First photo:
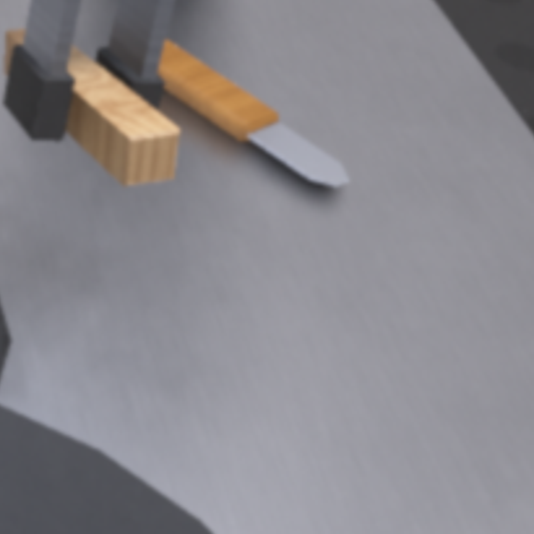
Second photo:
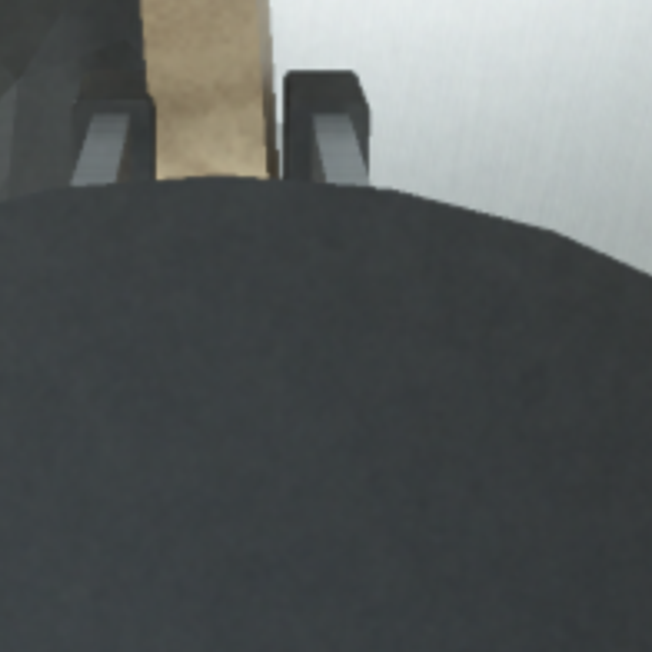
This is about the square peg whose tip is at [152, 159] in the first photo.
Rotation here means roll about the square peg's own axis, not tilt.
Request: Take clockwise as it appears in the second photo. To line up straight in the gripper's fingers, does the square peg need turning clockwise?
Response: no
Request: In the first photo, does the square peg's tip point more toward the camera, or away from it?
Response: toward
